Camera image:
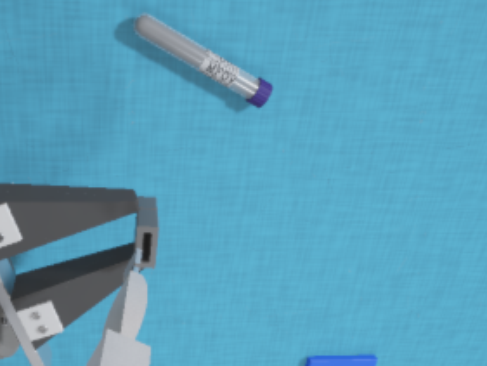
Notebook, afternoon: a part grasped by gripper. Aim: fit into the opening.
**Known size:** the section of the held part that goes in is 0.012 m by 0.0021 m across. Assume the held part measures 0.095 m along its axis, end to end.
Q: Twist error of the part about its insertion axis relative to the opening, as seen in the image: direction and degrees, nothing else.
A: clockwise 21.6°
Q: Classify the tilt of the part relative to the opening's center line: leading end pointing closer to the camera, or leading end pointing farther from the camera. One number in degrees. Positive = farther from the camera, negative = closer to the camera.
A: -4.6
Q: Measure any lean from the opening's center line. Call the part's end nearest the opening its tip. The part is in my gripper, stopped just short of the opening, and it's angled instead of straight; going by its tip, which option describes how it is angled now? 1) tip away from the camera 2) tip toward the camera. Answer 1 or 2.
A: 2
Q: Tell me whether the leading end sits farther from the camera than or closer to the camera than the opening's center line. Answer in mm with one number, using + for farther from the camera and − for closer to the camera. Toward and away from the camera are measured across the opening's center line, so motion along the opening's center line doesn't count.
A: 1.6
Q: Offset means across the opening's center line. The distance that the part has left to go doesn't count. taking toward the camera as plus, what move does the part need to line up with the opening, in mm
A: +1.6 mm
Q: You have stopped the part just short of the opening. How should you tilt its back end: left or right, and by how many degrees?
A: Right, 4.6°
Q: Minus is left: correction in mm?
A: 5.4 mm
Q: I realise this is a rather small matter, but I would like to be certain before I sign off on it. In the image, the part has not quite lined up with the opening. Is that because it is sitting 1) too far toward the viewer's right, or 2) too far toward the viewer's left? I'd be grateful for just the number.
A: 2
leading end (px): (133, 259)
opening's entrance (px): (146, 247)
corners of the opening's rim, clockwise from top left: (144, 233), (151, 233), (148, 261), (141, 261)
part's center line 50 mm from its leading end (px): (120, 337)
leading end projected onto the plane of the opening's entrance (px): (133, 251)
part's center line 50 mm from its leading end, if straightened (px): (132, 328)
